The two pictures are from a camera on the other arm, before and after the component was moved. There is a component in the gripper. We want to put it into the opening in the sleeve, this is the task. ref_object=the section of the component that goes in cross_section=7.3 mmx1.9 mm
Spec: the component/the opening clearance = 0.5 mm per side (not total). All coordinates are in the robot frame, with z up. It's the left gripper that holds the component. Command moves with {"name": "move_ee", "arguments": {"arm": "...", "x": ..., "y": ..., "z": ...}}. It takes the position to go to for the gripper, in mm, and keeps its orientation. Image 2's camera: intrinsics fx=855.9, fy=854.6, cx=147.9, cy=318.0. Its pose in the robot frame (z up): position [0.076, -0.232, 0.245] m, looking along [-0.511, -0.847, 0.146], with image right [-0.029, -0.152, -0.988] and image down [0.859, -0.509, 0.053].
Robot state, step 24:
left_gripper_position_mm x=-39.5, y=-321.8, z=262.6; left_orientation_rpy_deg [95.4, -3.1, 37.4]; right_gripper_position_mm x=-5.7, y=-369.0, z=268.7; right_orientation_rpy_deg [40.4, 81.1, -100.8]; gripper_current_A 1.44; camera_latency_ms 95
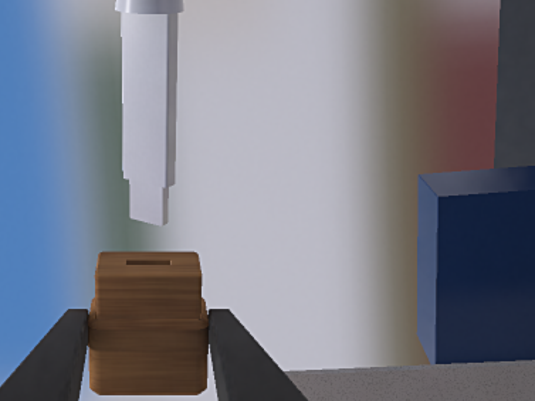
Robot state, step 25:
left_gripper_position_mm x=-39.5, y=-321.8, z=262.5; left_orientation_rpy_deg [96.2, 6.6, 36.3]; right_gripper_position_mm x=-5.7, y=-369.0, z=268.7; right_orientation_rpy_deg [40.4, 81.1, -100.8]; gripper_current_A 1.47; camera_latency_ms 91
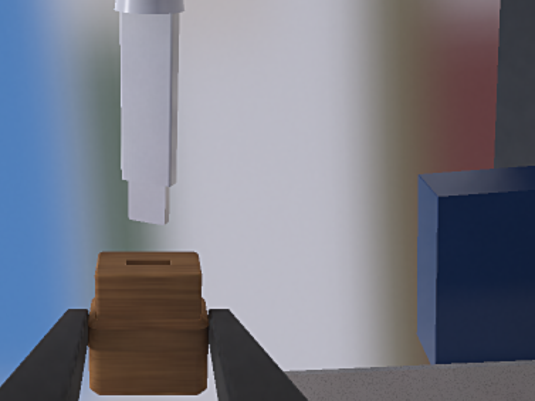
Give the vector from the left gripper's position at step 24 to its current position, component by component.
x=0.0, y=0.0, z=-0.1
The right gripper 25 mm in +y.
{"name": "move_ee", "arguments": {"arm": "right", "x": -5.7, "y": -344.0, "z": 268.7}}
